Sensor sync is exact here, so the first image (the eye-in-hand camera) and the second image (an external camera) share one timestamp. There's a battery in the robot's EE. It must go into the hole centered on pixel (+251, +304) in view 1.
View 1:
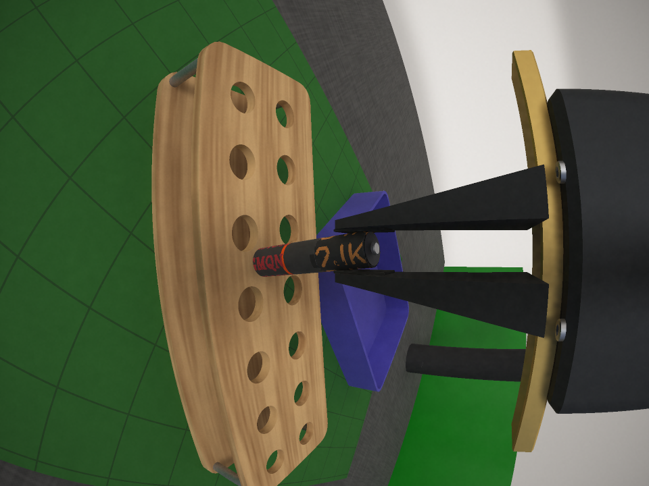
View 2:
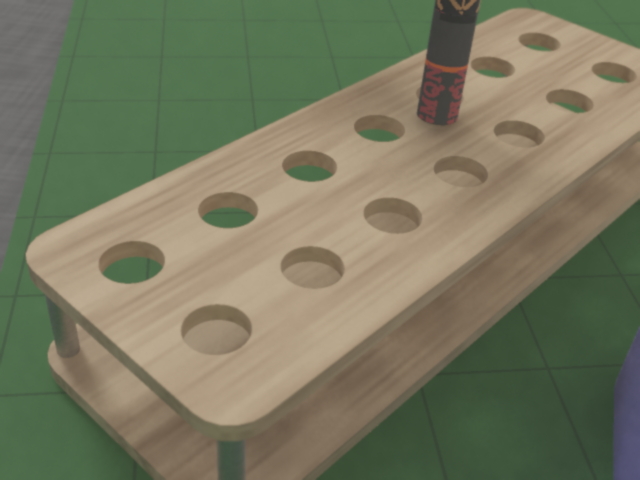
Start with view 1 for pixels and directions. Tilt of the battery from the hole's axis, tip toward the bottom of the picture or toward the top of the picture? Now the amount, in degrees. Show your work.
Tip at (263, 262)
30 mm back along its center line: (331, 253)
If it were straight, that would be at (335, 264)
The difference has a component of 9.4 px toward the top of the picture
At about 3.27 px/mm, that's 9.4 / 3.27 = 2.9 mm
Its tail end leans asin(2.9 / 30) = 6° that way, so its tip points toward the bottom of the picture
Final answer: Down, 6 degrees
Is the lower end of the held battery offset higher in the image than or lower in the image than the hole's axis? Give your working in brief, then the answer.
Tip at (263, 262), hole at (251, 304)
Gap along the axis ≈ 0.8 mm
Pushed straight in, it lands at (261, 262)
Its miss has a component of 42.7 px toward the top of the picture
Scale that way ≈ 2.78 px/mm
Offset = 42.7 / 2.78 = 15.4 mm
Final answer: Higher
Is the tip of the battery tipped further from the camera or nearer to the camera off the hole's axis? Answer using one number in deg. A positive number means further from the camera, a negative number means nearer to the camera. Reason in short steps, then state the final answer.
Tip at (263, 262)
30 mm back along its center line: (331, 253)
If it were straight, that would be at (335, 264)
The difference has a component of 4.5 px nearer to the camera
At about 1.65 px/mm, that's 4.5 / 1.65 = 2.7 mm
Its tail end leans asin(2.7 / 30) = 5° that way, so its tip points further from the camera
Final answer: 5
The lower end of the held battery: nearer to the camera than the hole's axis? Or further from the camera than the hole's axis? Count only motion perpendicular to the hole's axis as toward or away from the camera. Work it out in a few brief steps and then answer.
View 1: tip at (263, 262), hole at (251, 304)
View 2: tip at (436, 117), hole at (379, 128)
Let g be the gap along the axis, d the offset away from view 1's camera, and s the offset downward in view 1
s ≈ -15.4 mm
In view 1 it looks 1.9 mm out along the axis: 0.72 g + 0.69 d + 0.07 s = 1.9
In view 2 it looks 4.3 mm out along the axis: 0.86 g - 0.4 d - 0.33 s = 4.3
Solving: g = 0.7 mm, d = 3.5 mm
Final answer: Further
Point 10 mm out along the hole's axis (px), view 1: (272, 307)
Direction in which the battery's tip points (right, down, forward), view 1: [-0.82, 0.11, 0.56]
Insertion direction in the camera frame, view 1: [-0.87, 0.00, 0.50]
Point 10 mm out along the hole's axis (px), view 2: (383, 92)
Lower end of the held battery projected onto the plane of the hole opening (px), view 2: (436, 120)
